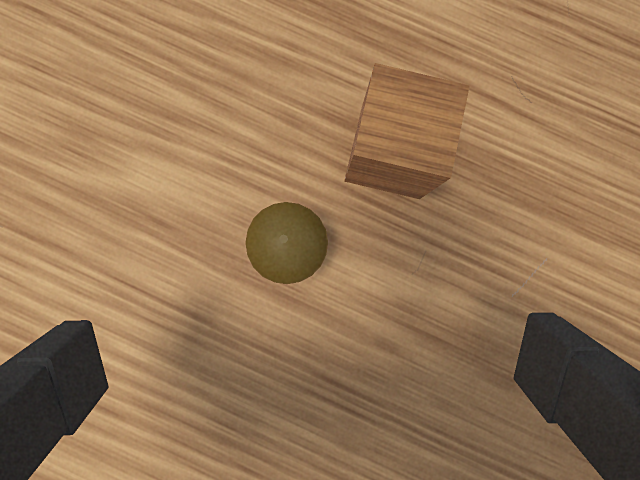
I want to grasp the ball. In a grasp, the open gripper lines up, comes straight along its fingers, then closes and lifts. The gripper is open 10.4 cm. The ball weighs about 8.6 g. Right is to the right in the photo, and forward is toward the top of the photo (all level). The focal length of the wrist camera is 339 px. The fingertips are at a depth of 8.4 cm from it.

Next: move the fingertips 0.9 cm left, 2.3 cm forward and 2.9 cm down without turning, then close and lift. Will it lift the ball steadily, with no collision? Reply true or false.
false
